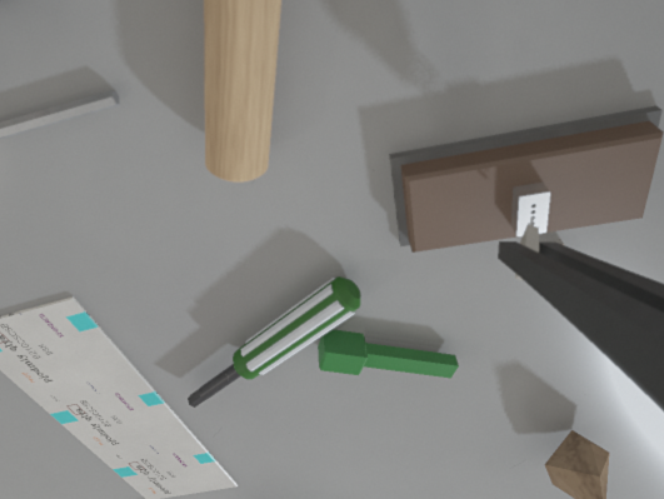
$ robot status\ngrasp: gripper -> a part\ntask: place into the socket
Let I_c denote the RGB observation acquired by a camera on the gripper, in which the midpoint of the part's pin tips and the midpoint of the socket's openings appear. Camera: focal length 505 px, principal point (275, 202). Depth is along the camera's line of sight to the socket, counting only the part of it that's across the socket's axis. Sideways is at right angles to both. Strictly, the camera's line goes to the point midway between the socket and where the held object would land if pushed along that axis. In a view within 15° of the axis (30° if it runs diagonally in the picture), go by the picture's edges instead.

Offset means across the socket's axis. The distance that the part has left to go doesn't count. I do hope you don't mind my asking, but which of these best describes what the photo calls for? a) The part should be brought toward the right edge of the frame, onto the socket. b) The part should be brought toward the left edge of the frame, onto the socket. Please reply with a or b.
a

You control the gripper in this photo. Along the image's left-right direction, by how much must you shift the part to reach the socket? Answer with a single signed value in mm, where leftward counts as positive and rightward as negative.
-3.0 mm

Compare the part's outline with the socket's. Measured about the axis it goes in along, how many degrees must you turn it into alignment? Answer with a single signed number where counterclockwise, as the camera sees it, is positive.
+12 degrees

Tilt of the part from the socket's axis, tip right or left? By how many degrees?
Right, 19°

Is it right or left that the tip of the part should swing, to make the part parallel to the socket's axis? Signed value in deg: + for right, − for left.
-19
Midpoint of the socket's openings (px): (533, 215)
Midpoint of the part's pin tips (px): (528, 226)
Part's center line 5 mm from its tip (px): (527, 236)
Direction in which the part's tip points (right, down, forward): [0.38, -0.61, 0.69]
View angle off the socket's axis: 44°
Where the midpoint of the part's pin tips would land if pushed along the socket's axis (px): (523, 218)
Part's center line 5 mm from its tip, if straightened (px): (534, 236)
